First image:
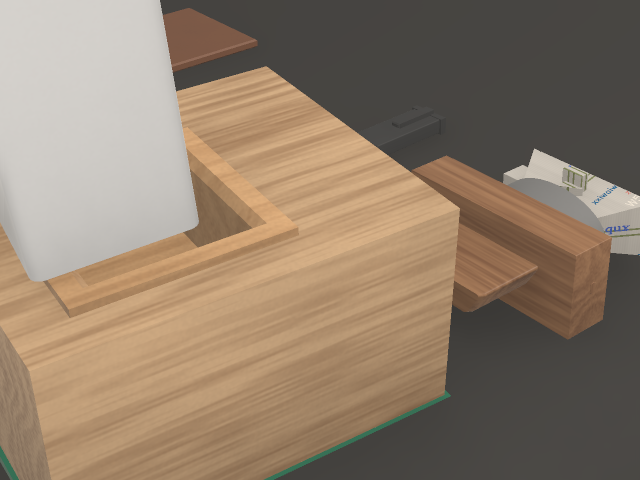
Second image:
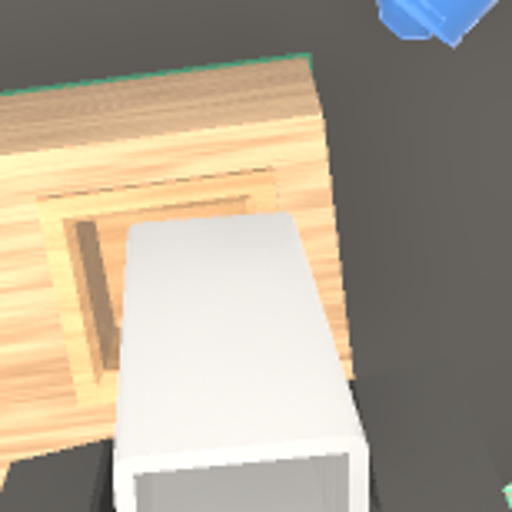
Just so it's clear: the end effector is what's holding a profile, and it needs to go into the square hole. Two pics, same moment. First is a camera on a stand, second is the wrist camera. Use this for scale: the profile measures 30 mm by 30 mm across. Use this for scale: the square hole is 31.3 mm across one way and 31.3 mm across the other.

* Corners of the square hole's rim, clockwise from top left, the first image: (21, 193), (174, 147), (253, 221), (88, 279)
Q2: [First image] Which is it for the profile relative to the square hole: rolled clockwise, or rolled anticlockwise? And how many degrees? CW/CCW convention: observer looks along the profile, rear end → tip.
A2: Clockwise, 5 degrees
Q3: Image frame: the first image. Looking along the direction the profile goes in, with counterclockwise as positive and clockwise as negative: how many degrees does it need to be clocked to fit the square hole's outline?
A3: 5°
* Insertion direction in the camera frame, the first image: [0.00, 0.82, 0.57]
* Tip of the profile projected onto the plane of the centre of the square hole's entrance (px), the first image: (93, 220)
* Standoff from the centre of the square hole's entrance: 1.7 mm
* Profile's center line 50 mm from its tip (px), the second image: (235, 459)
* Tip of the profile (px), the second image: (215, 291)
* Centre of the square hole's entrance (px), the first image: (135, 207)
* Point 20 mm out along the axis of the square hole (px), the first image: (123, 108)
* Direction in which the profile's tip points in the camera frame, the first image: [0.08, 0.81, 0.58]
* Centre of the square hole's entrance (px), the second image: (172, 292)
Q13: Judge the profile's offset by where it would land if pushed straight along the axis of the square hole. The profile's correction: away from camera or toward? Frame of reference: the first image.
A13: Away from the camera.
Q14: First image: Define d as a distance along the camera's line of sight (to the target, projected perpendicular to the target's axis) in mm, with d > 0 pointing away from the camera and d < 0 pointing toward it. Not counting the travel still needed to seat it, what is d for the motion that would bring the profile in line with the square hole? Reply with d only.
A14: 2.6
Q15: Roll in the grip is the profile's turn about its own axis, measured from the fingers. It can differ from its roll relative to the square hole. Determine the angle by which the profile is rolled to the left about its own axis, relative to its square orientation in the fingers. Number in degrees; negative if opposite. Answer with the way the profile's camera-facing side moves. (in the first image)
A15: 12
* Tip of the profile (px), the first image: (92, 212)
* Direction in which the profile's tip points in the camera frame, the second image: [-0.12, -0.32, 0.94]
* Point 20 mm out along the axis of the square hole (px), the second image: (165, 345)
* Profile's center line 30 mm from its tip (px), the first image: (54, 58)
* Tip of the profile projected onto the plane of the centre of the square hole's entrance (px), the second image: (215, 287)
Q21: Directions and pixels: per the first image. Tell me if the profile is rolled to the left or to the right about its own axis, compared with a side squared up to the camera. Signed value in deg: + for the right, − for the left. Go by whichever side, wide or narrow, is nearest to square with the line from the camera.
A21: 11
